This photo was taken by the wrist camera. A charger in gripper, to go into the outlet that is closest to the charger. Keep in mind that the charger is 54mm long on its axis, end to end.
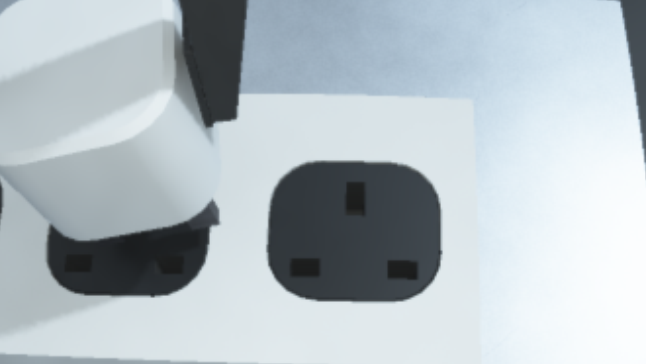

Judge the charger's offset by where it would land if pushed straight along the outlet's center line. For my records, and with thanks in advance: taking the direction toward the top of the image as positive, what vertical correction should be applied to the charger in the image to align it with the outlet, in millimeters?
-6.3 mm

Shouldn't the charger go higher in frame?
No

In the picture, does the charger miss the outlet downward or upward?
It misses upward in the picture.

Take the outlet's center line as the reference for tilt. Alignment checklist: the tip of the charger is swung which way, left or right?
right

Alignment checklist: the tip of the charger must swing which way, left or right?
left

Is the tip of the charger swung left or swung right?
It's swung right.

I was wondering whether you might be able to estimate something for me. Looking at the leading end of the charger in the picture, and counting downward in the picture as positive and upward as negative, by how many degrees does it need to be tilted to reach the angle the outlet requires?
-3°

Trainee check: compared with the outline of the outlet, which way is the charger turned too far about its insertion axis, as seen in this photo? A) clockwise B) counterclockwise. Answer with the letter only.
B

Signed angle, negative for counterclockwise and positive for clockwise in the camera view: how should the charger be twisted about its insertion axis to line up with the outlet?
9°

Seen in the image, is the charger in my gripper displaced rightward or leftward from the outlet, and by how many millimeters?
Rightward, 8.0 mm
